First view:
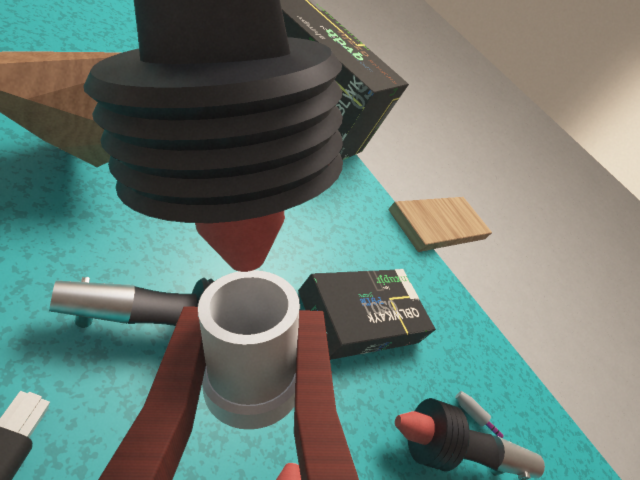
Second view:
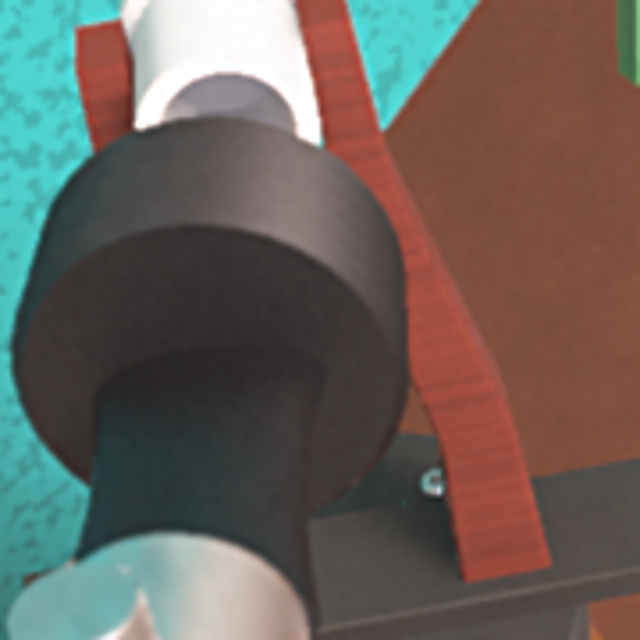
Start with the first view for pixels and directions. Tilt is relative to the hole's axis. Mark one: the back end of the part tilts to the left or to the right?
left
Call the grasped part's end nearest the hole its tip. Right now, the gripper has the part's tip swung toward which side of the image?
Right
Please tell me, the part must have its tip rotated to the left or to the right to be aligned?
To the left.
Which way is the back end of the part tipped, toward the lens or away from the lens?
Away from the lens
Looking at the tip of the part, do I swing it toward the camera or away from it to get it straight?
Away
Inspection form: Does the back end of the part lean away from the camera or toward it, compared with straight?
The back end leans 6° away from the camera.
